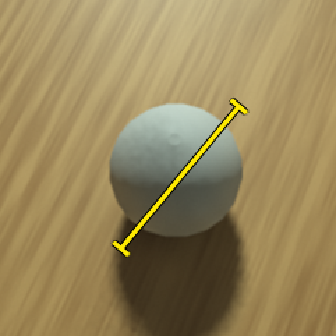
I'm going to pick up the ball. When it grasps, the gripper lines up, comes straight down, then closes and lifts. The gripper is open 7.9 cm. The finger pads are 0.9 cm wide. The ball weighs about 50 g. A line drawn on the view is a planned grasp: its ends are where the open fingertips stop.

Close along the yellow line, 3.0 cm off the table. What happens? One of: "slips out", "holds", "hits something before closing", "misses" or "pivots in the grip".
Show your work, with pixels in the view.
Open fingertips: [121, 248] and [238, 106]
Way in: clear.
The fingers overlap it by 2.4 cm from their tips.
Width at the pads: 5.3 cm
Once gripped, the pads press on it about 10° from head-on.
Weight: about 50 g
Center of mass: [175, 170], 0.4 cm horizontally from the middle of where it's gripped
The pads can hold that.
Answer: holds
